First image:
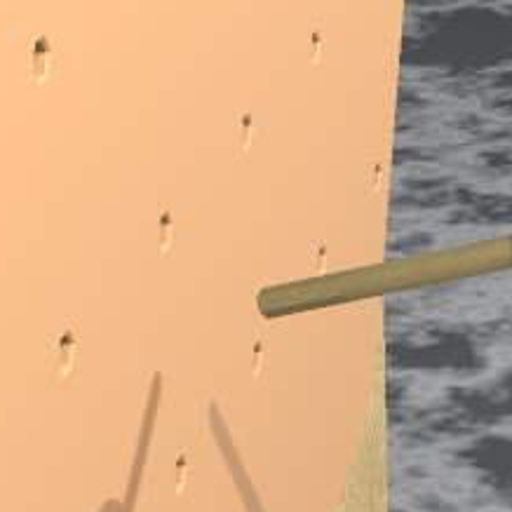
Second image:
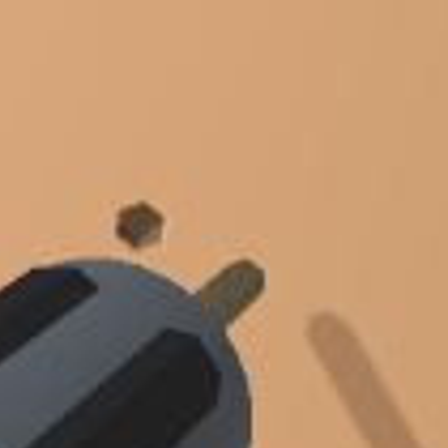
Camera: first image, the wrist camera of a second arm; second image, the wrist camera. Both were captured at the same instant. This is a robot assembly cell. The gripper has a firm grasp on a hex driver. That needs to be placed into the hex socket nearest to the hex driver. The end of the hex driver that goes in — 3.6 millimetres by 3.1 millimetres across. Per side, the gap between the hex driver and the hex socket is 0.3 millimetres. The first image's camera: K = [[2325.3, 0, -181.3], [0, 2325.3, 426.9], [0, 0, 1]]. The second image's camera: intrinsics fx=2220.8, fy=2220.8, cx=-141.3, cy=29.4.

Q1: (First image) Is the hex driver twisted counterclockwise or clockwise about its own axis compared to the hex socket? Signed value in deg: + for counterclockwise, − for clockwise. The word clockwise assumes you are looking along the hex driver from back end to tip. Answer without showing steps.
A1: 7
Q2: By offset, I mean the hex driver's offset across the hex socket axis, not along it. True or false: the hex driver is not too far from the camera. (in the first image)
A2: False
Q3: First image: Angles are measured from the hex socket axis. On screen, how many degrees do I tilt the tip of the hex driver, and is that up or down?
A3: 15°, up
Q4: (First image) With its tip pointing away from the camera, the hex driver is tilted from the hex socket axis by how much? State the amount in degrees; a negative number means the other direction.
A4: 7
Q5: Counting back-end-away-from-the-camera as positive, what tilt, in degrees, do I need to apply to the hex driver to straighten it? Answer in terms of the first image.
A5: 7 degrees
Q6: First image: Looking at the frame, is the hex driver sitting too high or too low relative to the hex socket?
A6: Too low
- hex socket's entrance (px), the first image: (165, 231)
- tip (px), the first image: (262, 304)
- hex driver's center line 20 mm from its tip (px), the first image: (432, 268)
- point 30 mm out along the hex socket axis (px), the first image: (430, 248)
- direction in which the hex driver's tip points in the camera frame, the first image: [-0.82, 0.17, 0.55]
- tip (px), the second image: (245, 279)
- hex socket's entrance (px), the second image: (141, 227)
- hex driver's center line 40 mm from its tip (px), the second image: (84, 423)
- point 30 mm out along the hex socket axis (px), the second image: (139, 340)
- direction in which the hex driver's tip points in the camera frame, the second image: [0.41, -0.13, 0.90]
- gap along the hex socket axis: 10.9 mm
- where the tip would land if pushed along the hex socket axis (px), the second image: (240, 241)
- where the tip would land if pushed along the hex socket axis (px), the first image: (170, 297)
